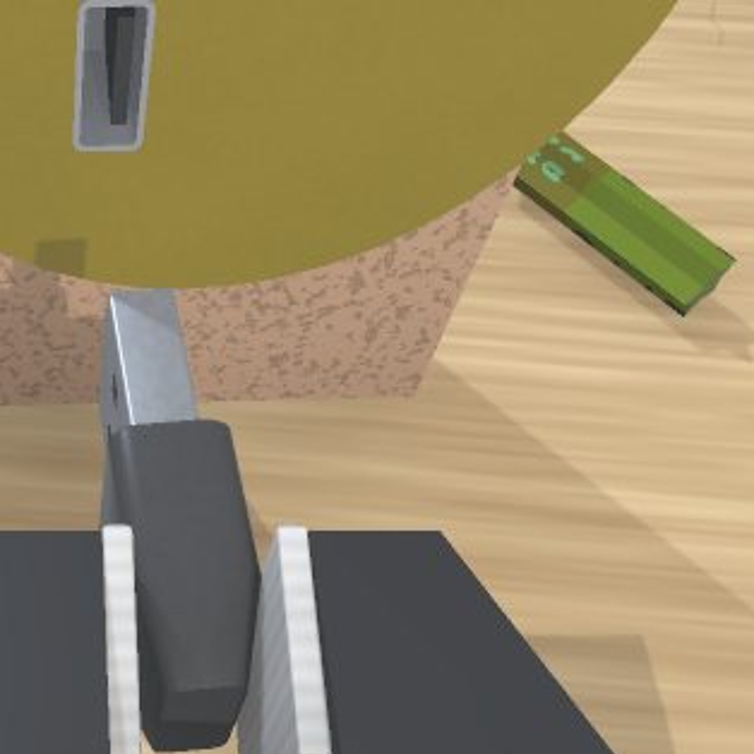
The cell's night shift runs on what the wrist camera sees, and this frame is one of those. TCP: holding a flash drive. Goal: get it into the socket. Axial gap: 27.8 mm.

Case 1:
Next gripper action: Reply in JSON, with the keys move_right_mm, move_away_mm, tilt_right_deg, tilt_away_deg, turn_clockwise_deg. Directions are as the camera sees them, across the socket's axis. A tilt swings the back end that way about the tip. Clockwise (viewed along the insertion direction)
{"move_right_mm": -0.1, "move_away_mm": 0.0, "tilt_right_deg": -4, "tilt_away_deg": 0, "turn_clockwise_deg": 0}
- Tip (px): (133, 349)
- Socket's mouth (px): (112, 80)
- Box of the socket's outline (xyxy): [79, 5, 148, 145]
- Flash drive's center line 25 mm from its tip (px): (187, 661)
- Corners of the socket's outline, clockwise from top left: (85, 6), (148, 5), (135, 144), (79, 145)
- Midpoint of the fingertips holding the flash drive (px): (186, 594)
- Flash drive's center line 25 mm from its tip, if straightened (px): (157, 663)
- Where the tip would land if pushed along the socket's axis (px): (112, 80)
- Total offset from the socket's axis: 0.0001 m
